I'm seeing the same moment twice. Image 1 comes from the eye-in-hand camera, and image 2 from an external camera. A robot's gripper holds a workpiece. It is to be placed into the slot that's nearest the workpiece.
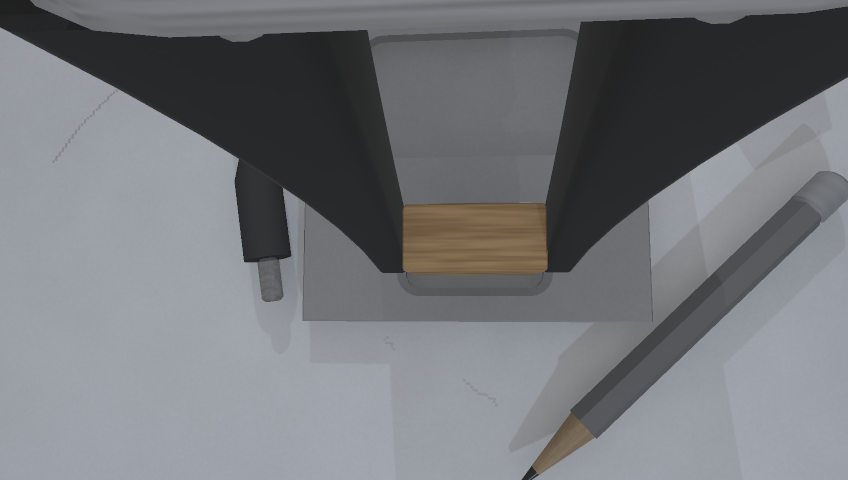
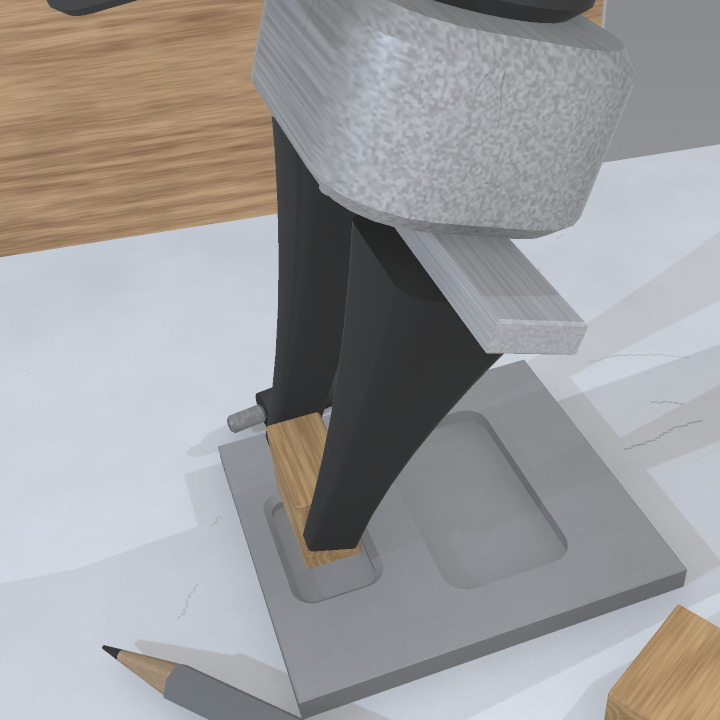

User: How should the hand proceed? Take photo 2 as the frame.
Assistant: It's lined up and straight, so push it straight in.
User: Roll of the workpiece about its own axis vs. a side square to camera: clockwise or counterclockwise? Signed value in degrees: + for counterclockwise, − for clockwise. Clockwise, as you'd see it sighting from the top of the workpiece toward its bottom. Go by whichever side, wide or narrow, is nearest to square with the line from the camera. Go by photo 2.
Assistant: +10
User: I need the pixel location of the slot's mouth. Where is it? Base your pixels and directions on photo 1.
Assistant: (473, 249)
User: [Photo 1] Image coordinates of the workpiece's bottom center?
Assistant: (474, 247)
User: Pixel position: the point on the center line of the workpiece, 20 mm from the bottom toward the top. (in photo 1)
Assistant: (474, 238)
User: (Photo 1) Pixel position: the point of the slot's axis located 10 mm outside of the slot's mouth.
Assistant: (473, 245)
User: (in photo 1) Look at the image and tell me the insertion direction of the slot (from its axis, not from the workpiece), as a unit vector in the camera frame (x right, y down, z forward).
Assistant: [0.09, 0.10, 0.99]
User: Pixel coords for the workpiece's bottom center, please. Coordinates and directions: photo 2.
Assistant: (318, 518)
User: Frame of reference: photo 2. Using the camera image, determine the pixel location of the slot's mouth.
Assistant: (321, 536)
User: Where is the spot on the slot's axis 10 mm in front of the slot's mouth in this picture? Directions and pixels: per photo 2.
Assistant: (317, 509)
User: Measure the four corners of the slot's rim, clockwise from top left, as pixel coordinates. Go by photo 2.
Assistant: (267, 500), (337, 479), (379, 575), (303, 600)
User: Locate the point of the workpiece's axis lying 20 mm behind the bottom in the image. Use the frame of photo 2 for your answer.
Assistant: (309, 462)
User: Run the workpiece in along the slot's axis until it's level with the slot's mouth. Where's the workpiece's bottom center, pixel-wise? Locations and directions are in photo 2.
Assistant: (320, 536)
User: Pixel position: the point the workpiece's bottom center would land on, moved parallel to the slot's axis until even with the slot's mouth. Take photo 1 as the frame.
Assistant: (474, 249)
